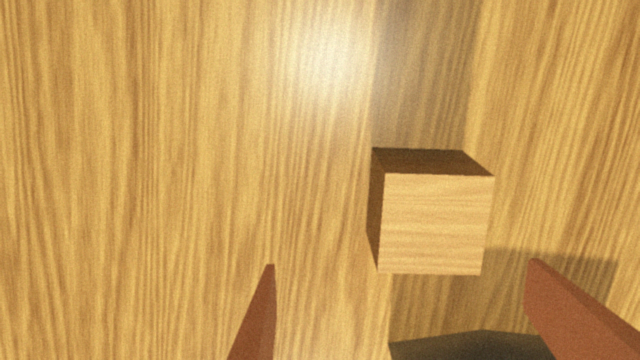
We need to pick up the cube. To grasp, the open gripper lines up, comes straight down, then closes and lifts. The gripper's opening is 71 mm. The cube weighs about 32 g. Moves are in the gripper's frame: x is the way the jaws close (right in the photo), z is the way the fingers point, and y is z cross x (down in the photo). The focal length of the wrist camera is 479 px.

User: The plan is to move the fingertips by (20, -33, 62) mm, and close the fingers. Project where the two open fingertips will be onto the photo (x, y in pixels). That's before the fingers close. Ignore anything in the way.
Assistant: (334, 127) and (517, 124)

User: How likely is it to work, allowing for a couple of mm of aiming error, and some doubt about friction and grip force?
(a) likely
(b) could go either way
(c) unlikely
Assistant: c

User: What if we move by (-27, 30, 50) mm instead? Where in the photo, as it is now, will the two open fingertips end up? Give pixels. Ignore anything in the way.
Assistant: (219, 292) and (396, 288)

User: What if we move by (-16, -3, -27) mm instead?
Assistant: (198, 339) and (508, 331)

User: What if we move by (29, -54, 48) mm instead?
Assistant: (363, 77) and (567, 73)

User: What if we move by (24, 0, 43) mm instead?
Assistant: (347, 226) and (538, 222)

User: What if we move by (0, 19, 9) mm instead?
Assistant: (280, 328) and (506, 322)

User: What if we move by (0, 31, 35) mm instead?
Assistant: (285, 314) and (475, 310)

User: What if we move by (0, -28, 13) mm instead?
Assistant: (275, 180) and (517, 175)
